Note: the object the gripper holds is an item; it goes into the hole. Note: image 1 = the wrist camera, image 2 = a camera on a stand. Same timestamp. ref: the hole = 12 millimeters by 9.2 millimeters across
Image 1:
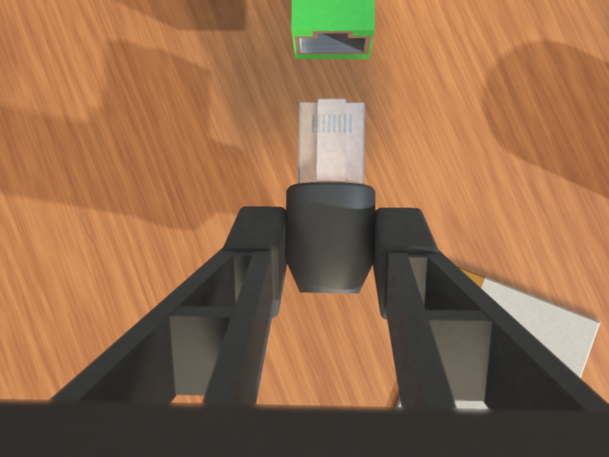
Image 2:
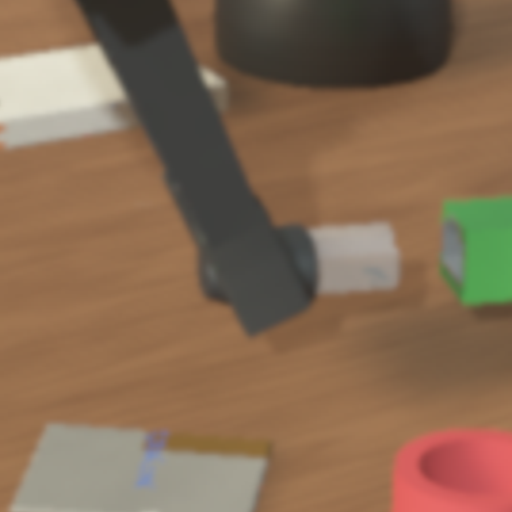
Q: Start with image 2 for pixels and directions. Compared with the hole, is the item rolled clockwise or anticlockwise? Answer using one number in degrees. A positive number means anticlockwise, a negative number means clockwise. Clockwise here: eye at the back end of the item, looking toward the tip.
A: 0
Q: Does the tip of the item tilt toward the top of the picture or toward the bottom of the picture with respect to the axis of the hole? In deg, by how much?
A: 0°
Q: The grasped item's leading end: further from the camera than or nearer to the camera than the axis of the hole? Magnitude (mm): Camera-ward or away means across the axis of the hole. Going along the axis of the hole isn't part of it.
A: 0.0 mm
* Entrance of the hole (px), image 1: [332, 45]
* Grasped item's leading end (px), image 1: [331, 106]
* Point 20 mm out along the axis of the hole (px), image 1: [331, 151]
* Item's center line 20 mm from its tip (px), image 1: [330, 215]
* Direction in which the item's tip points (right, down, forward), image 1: [0.02, -0.99, 0.10]
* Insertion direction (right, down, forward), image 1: [0.02, -0.99, 0.11]
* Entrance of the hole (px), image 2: [452, 252]
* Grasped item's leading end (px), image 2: [390, 257]
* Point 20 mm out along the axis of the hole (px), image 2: [344, 260]
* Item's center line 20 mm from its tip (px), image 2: [280, 265]
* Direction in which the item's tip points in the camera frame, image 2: [0.96, -0.10, 0.26]
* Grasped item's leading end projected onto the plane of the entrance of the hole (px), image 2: [452, 252]
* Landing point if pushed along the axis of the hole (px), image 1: [332, 45]
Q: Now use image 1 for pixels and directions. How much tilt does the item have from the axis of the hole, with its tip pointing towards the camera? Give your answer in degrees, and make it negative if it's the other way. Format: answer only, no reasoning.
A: 0
